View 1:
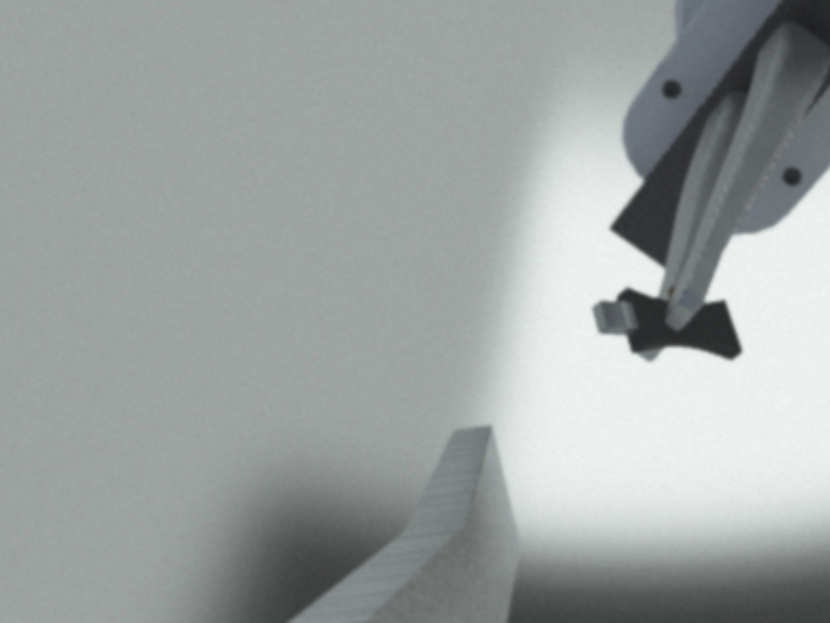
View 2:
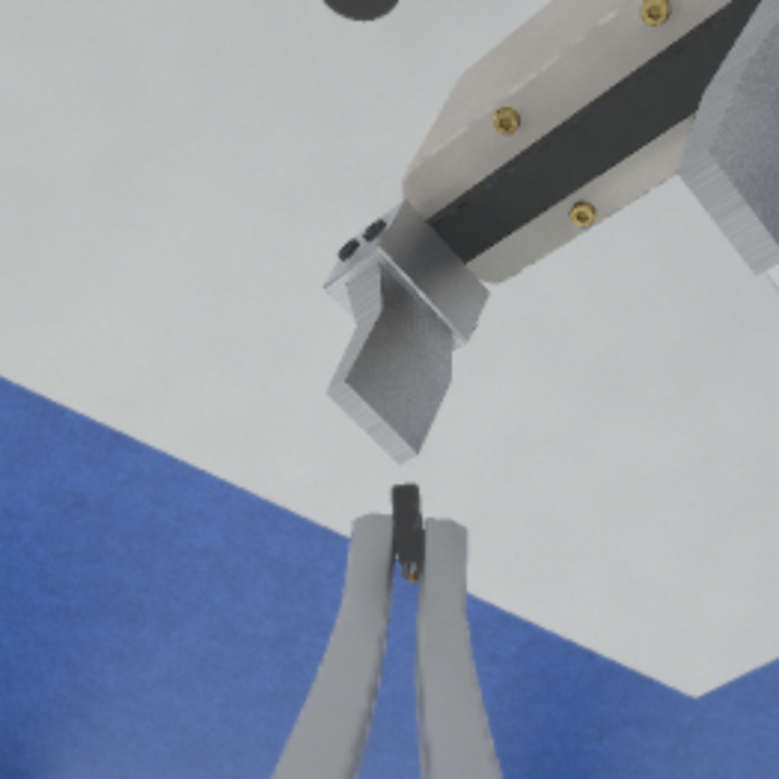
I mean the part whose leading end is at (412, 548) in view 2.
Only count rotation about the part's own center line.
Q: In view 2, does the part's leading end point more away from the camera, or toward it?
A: away
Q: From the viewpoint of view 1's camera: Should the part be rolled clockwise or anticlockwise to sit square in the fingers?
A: anticlockwise
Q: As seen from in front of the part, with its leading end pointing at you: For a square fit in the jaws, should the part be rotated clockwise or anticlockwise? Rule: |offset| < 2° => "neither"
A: anticlockwise
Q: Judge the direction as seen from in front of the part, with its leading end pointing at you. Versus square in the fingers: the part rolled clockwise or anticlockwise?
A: clockwise
